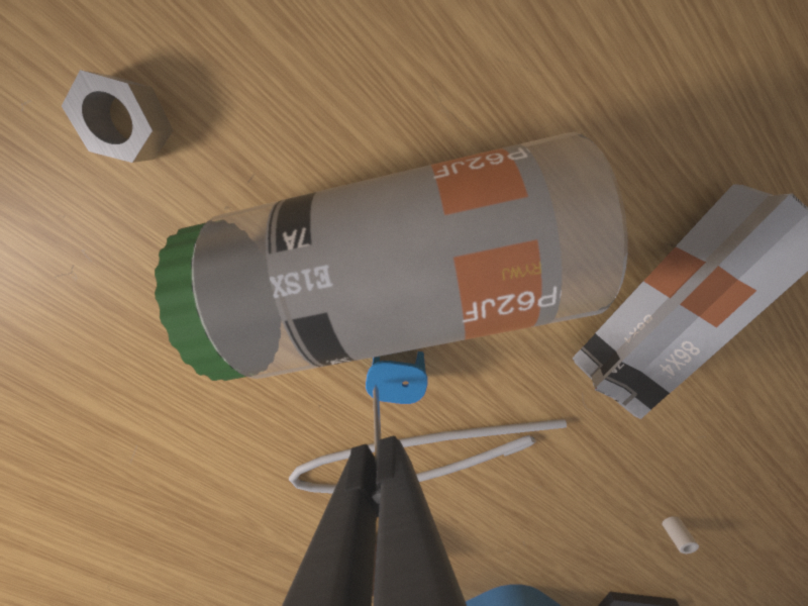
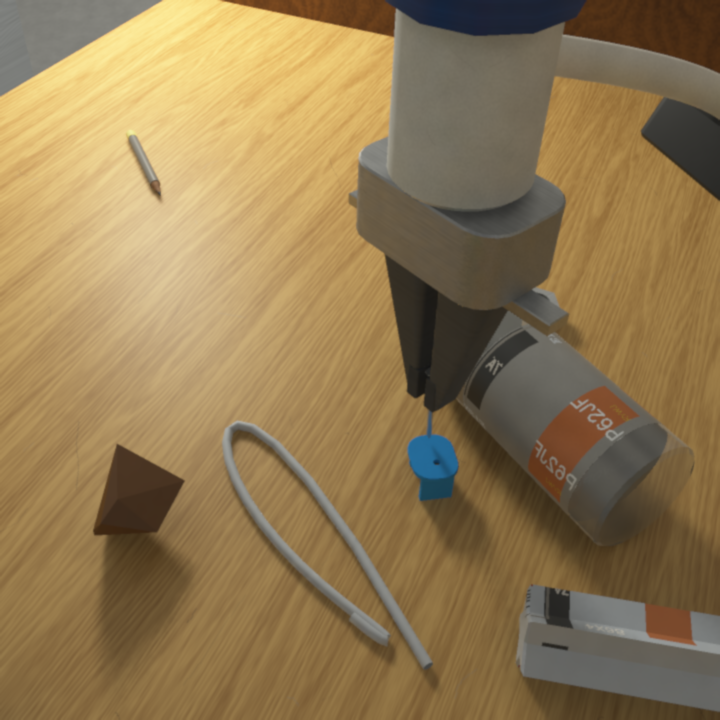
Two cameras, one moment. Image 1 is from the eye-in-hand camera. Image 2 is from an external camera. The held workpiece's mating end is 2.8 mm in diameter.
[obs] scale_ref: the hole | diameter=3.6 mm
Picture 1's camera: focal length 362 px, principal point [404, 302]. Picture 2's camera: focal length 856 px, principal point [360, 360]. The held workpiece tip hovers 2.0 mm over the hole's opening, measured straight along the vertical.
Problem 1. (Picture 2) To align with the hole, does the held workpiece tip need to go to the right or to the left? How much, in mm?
Right, 5.4 mm
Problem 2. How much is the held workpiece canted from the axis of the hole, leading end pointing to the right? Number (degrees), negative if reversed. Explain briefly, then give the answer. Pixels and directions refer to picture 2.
Leading end at [428, 438]
20 mm back along its center line: [430, 415]
If it were straight, that would be at [432, 411]
The difference has a component of 1.8 px to the left
At about 2.06 px/mm, that's 1.8 / 2.06 = 0.9 mm
Its back end leans asin(0.9 / 20) = 3° that way, so its leading end points to the right
Answer: +3
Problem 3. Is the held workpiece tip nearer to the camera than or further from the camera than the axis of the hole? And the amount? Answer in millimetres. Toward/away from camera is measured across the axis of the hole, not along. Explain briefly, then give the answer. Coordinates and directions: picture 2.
Picture 2: leading end at [428, 438], hole at [436, 462]
Picture 1: leading end at [375, 384], hole at [405, 384]
Let g be the gap along the axis, d the offset away from picture 2's camera, and s the offset to the right in picture 2
s ≈ -5.4 mm
In picture 2 it looks 11.1 mm out along the axis: 0.65 g + 0.76 d + 0.01 s = 11.1
In picture 1 it looks -0.1 mm out along the axis: 0.63 g - 0.39 d - 0.68 s = -0.1
Solving: g = 2.0 mm, d = 12.9 mm
Answer: Further, 12.9 mm
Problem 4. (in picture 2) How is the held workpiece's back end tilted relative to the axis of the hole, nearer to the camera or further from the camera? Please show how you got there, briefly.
Leading end at [428, 438]
20 mm back along its center line: [430, 415]
If it were straight, that would be at [432, 411]
The difference has a component of 3.6 px nearer to the camera
At about 1.48 px/mm, that's 3.6 / 1.48 = 2.4 mm
Its back end leans asin(2.4 / 20) = 7° that way, so its leading end points further from the camera
Answer: Nearer
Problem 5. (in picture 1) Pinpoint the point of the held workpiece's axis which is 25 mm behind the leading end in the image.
[377, 428]
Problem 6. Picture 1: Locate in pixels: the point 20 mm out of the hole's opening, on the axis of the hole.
[406, 414]
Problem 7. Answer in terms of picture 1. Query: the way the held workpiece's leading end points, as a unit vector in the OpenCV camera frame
[-0.09, -0.52, 0.85]
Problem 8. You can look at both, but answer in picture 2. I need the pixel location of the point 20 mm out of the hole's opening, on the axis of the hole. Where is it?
[440, 435]
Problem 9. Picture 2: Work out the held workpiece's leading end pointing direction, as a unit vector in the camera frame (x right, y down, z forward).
[0.03, 0.65, 0.76]
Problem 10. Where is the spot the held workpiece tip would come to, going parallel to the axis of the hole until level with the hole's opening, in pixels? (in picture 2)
[428, 441]
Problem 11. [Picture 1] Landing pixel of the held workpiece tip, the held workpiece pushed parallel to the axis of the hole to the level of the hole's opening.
[375, 381]
